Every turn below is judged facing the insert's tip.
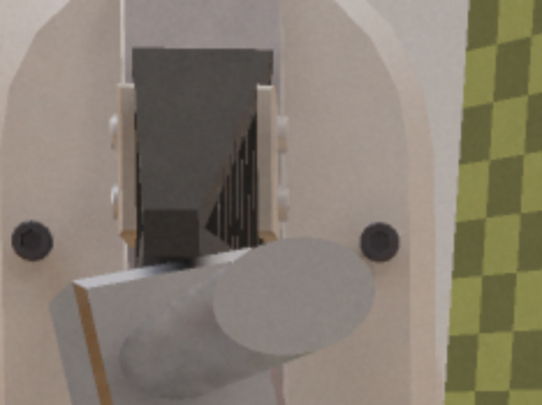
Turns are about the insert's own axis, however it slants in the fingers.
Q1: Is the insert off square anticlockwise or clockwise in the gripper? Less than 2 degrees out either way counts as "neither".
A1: Anticlockwise
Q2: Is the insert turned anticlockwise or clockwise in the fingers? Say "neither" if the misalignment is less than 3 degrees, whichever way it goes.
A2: Anticlockwise
